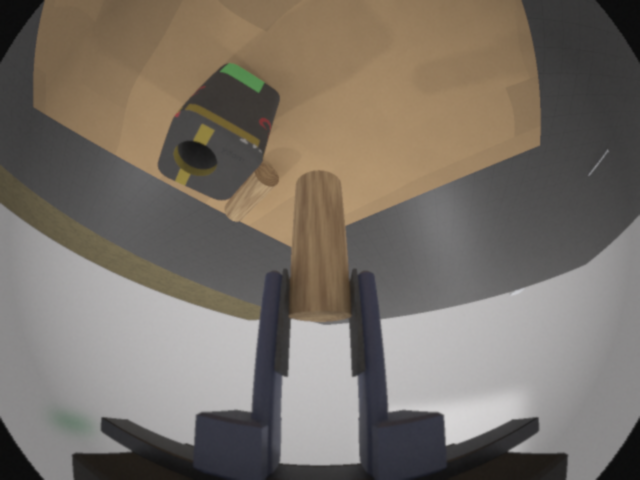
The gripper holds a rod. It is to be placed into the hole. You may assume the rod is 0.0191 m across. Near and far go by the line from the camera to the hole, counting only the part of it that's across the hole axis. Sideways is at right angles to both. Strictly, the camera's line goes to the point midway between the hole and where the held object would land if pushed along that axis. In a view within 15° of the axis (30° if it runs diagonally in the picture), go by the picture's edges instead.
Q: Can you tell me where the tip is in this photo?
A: x=318, y=186
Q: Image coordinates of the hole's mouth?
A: x=194, y=159
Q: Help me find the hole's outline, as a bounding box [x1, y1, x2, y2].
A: [173, 140, 217, 176]
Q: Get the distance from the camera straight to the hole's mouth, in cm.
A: 9.7 cm
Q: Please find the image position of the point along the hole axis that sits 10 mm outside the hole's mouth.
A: x=186, y=177
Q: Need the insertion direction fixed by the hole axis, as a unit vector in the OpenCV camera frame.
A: [0.00, -0.87, 0.49]
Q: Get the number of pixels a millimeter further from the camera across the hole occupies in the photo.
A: 1.8
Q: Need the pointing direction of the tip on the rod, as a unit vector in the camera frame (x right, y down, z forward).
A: [-0.01, -0.87, 0.49]
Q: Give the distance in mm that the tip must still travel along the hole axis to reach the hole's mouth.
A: 1.2 mm
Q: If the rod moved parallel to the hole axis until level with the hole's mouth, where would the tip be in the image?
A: x=318, y=184
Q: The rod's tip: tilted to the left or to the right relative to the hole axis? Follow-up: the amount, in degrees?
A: Left, 1 degree
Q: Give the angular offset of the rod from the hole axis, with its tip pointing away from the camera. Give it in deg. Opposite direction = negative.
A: +1
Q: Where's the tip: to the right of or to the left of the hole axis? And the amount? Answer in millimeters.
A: Right, 52.3 mm
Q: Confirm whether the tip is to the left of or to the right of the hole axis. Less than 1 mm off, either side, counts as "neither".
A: Right
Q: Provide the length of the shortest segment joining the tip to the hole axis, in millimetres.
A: 52.4 mm
